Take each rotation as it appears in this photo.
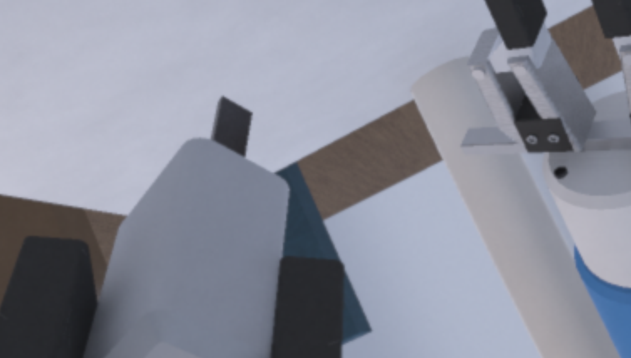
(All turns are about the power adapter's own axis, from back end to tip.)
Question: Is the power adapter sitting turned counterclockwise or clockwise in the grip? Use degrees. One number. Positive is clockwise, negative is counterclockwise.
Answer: 30.7
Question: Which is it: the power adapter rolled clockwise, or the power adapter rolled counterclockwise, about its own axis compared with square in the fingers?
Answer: clockwise
